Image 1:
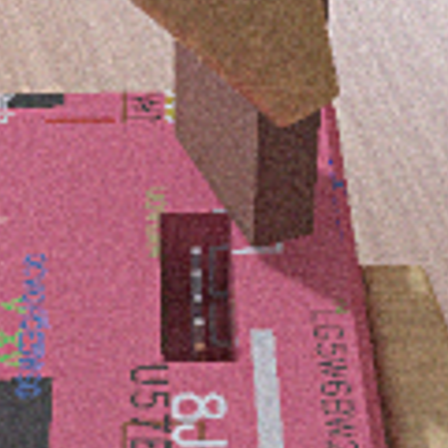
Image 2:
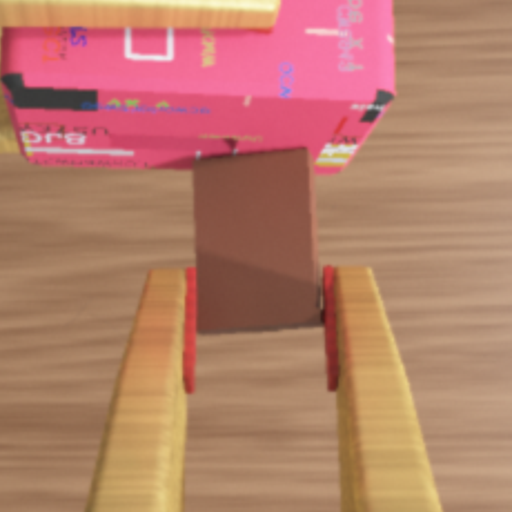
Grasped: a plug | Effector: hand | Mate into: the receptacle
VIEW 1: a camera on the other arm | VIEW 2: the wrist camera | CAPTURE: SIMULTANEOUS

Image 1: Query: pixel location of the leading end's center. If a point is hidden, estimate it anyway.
[240, 185]
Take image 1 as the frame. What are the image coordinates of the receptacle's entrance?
[197, 283]
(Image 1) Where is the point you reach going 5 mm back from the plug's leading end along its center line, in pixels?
[242, 137]
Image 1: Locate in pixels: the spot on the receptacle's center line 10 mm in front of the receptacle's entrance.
[198, 186]
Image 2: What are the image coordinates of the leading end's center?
[253, 158]
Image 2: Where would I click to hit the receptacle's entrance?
[173, 143]
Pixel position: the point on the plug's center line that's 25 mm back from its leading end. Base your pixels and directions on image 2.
[259, 318]
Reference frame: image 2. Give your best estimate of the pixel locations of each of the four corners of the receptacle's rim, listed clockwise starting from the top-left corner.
[109, 133], [238, 138], [233, 152], [109, 148]
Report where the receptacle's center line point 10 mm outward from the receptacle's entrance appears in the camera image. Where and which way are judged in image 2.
[173, 209]
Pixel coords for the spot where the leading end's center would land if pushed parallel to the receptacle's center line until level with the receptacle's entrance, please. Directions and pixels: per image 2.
[253, 155]
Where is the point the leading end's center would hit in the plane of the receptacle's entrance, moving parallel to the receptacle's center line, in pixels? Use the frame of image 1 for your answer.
[240, 188]
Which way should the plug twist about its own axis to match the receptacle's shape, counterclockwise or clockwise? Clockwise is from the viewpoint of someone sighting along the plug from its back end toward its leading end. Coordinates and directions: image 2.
clockwise
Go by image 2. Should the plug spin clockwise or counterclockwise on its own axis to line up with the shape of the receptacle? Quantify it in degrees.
clockwise, 20.4°
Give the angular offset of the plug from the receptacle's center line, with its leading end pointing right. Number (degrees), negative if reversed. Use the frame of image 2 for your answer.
-1.6
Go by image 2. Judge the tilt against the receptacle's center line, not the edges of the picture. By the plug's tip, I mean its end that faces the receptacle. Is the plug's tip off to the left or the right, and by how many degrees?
The left, 1.6°
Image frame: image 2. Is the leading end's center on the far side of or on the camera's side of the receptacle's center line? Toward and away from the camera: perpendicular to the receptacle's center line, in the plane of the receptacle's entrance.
far side
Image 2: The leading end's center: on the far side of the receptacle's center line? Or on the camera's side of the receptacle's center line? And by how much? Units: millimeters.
far side, 5 mm
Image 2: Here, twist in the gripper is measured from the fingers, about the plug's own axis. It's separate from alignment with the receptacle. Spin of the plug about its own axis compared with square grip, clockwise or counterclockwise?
counterclockwise
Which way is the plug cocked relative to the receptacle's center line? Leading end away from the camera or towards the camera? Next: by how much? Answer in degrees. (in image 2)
towards, 0.5°
